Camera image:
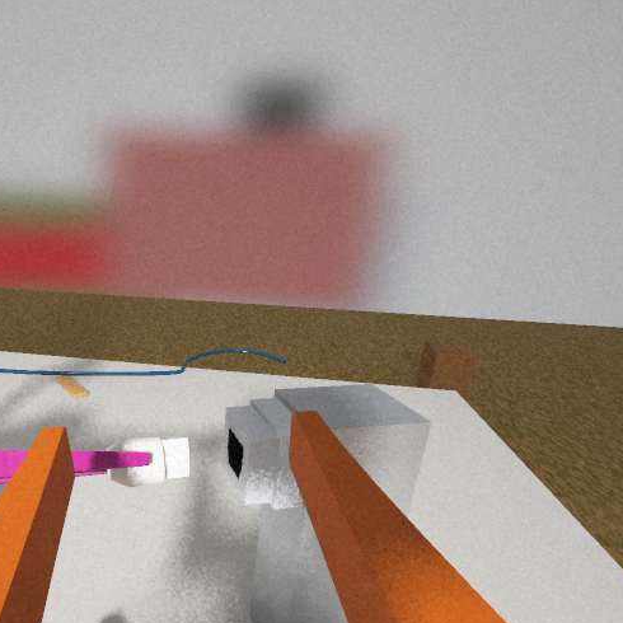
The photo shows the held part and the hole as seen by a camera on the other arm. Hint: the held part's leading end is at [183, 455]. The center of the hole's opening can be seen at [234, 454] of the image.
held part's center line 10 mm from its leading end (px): [159, 458]
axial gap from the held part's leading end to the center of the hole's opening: 21.5 mm
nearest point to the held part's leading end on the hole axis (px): [183, 458]
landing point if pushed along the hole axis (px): [235, 451]
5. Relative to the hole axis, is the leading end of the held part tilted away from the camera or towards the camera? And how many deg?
away, 4°
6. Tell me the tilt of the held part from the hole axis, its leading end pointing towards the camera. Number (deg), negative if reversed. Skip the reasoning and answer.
-4
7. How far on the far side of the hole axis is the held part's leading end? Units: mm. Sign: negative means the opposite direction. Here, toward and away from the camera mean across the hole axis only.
-1.3
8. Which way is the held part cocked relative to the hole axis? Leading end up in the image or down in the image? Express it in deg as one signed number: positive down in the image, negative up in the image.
-2
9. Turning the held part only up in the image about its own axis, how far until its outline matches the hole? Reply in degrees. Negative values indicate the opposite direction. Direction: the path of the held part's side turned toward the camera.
-25
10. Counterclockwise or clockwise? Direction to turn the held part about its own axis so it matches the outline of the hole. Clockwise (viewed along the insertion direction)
clockwise
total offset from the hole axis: 1.7 mm
